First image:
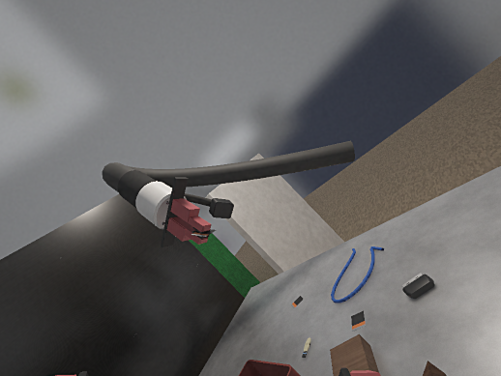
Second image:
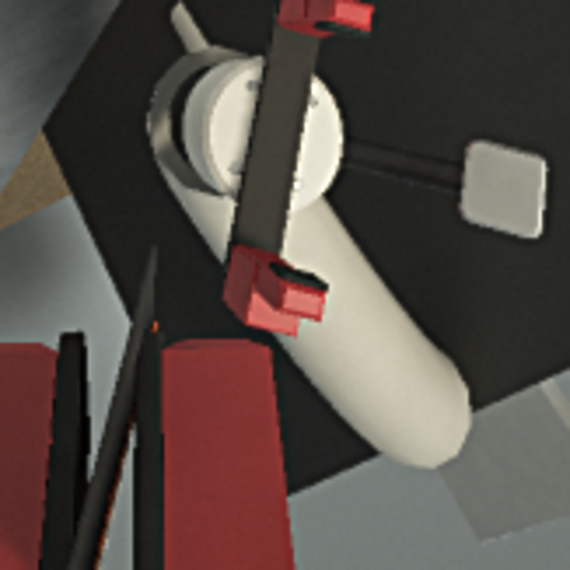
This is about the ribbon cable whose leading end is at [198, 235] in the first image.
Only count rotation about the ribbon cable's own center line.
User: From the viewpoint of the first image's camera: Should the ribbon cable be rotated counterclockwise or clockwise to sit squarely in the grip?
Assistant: clockwise
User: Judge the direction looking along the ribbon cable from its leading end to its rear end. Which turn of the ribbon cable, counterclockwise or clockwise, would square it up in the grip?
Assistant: clockwise
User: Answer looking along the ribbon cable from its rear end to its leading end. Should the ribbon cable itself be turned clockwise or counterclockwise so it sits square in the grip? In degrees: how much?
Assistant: counterclockwise, 16°
